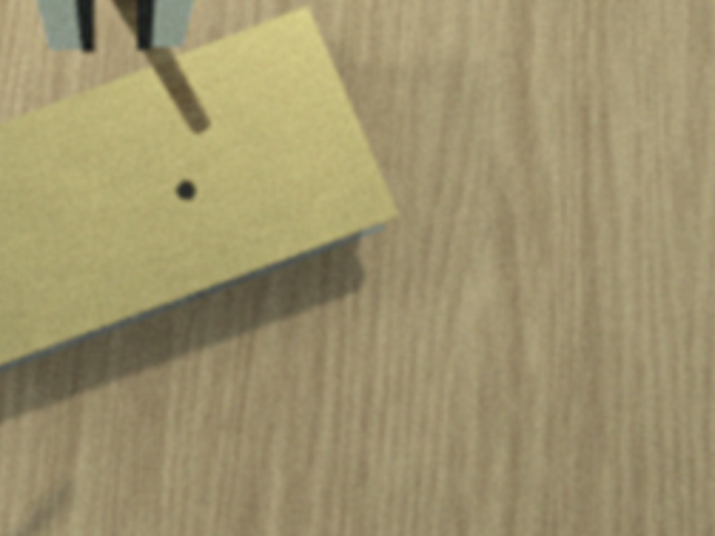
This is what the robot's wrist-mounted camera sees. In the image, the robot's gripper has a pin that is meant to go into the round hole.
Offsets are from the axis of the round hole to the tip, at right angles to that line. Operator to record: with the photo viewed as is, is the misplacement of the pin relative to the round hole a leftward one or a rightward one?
Leftward

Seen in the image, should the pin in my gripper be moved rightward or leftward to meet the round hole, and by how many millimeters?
Rightward, 1.2 mm

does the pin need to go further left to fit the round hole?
no

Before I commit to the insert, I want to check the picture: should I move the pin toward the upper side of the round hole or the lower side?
Move it toward the lower side in the picture.

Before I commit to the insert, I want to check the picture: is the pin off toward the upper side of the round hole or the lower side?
It's off toward the upper side in the picture.

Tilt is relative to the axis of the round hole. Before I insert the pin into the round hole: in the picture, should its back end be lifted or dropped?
Dropped

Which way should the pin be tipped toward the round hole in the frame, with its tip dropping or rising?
rising

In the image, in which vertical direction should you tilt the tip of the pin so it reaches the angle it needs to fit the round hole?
Up

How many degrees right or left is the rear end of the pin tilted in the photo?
16° left.

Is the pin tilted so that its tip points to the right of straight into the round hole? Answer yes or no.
yes

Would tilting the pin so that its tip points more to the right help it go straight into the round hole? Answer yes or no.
no
